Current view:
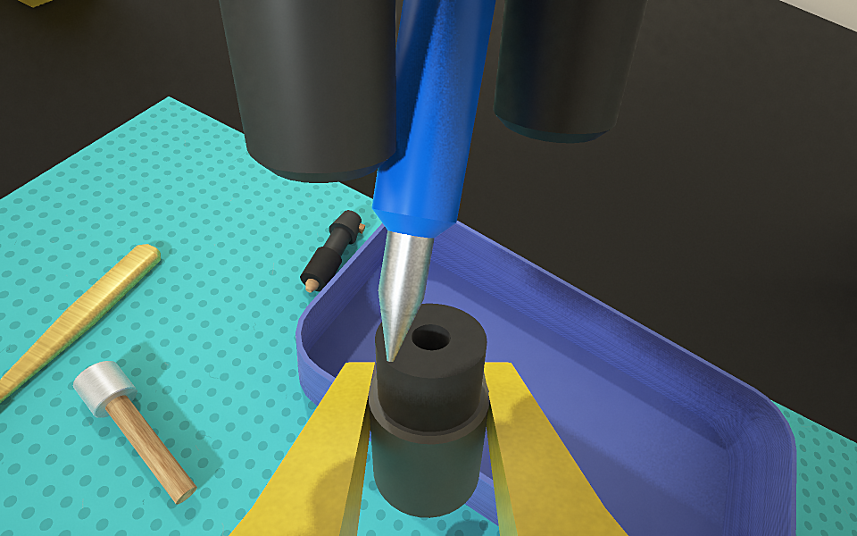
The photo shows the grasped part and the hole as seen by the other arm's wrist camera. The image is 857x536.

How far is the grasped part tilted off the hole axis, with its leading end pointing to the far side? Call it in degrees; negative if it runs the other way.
-25

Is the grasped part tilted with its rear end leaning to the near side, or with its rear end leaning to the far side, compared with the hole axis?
Far side

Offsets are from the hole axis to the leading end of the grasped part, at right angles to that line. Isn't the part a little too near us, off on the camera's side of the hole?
Yes

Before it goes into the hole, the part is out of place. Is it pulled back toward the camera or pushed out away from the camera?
Pulled back

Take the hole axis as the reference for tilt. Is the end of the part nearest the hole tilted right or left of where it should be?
left
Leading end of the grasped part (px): [390, 360]
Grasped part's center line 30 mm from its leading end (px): [436, 82]
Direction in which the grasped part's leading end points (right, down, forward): [-0.17, 0.98, 0.13]
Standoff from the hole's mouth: 9.0 mm
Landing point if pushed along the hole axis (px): [391, 415]
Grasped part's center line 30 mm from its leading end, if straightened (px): [382, 69]
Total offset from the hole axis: 15.3 mm
